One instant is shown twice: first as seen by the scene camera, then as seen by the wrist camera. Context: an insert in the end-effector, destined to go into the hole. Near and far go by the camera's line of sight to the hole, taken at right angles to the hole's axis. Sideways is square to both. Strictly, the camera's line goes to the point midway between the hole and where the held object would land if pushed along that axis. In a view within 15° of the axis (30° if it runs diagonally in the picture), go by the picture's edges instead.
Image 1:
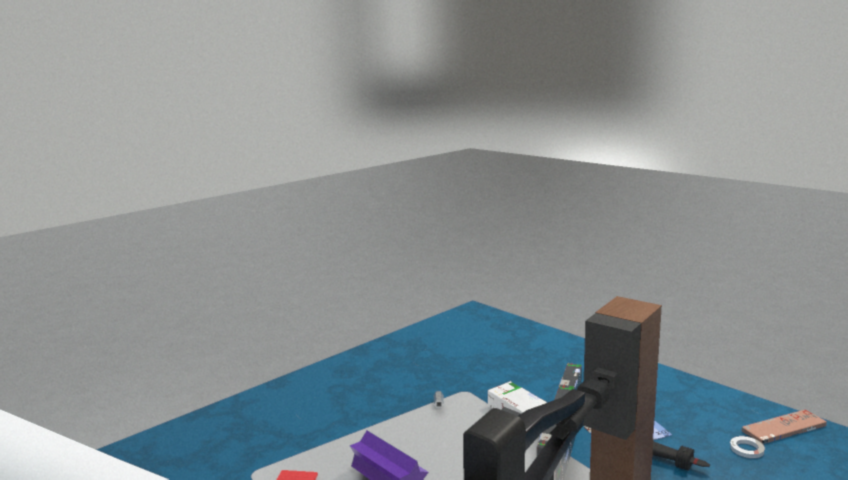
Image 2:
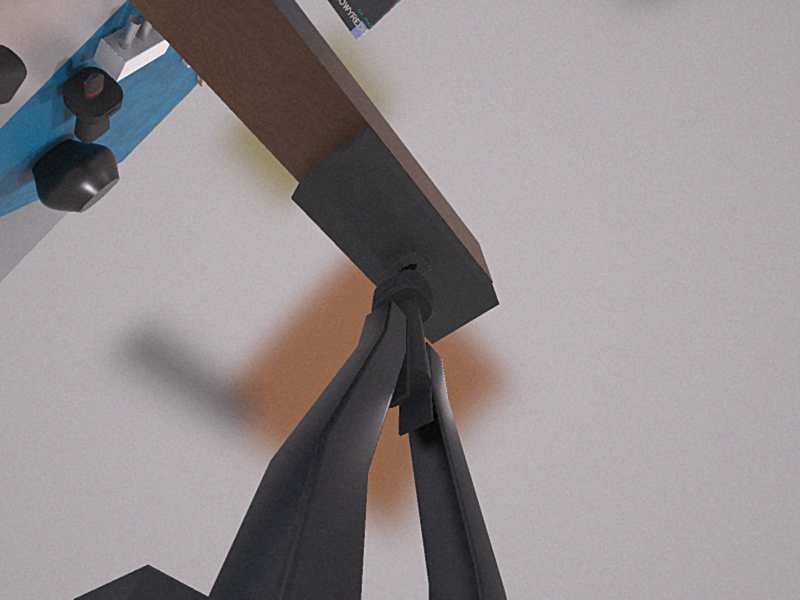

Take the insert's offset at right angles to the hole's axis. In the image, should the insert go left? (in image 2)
No
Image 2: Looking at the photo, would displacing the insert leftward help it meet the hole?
No
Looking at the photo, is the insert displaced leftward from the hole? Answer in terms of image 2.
Yes
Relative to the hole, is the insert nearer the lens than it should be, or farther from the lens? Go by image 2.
Farther
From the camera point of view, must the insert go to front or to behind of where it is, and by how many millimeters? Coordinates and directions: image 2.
To front, 1 mm
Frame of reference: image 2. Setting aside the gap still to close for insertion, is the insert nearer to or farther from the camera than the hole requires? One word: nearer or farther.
farther
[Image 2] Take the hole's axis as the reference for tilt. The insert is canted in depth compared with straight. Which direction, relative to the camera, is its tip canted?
Away from the camera
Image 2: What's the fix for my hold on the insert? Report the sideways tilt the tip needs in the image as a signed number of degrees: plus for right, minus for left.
-2°
